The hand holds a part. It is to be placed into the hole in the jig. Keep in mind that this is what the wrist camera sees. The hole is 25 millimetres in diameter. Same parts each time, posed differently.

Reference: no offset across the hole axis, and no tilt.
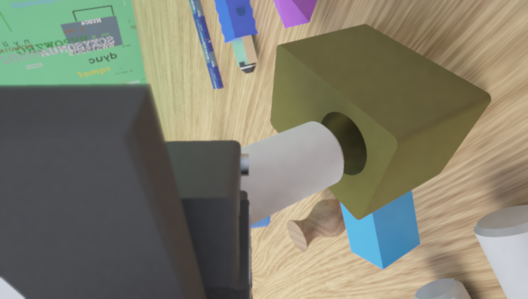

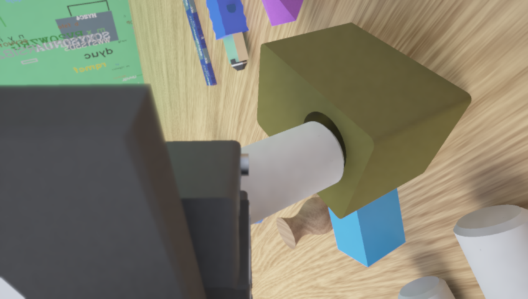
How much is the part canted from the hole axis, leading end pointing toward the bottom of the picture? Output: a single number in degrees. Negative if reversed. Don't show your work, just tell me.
0.1
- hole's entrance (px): (322, 143)

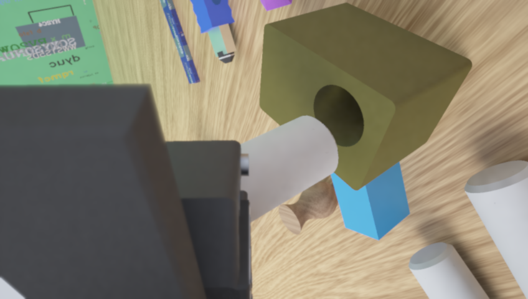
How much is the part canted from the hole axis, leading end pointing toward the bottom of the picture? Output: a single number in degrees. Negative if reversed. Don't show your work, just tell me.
0.7
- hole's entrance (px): (336, 116)

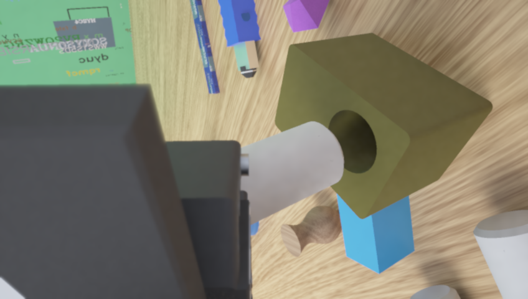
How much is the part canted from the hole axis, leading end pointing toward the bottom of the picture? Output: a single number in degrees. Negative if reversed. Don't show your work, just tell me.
-3.3
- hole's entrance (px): (350, 142)
